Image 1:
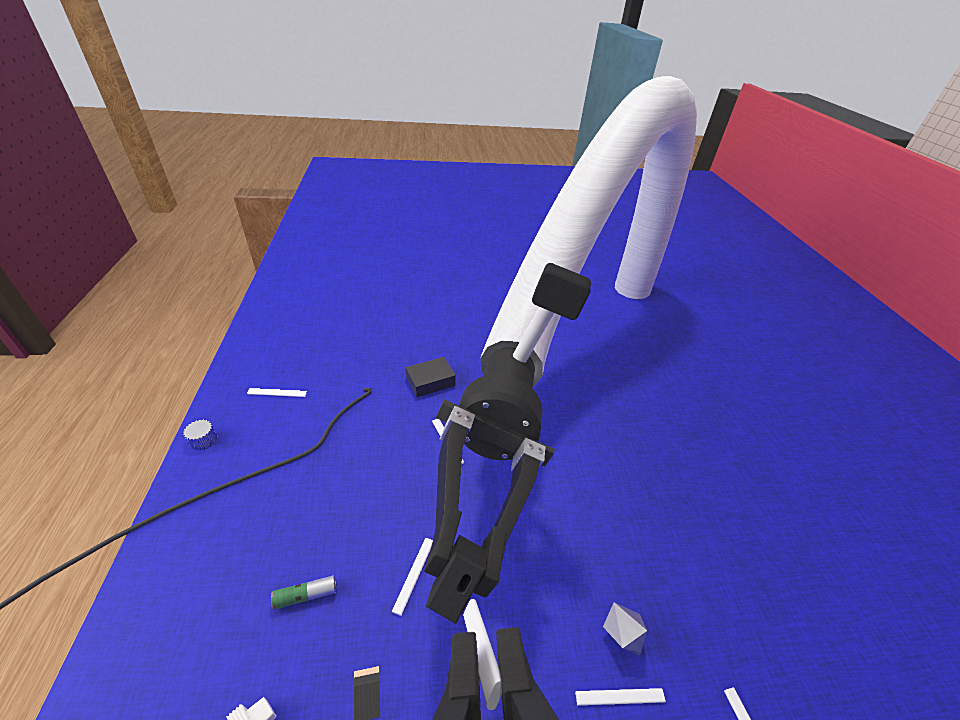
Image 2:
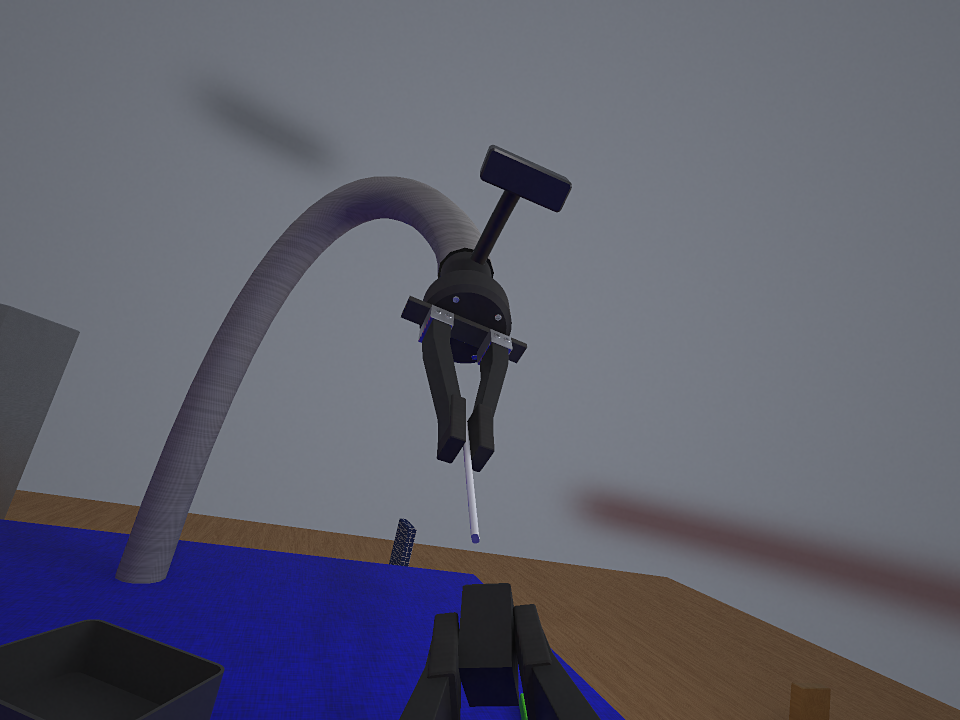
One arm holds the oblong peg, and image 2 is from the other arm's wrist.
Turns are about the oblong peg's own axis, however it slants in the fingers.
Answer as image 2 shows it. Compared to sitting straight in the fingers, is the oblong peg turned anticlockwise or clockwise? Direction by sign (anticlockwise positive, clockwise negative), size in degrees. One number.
+32
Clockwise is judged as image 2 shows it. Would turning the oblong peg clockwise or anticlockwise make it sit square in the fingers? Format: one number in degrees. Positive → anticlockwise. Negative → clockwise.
-32
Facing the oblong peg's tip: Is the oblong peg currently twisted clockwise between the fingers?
no
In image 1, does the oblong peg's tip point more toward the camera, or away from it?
away
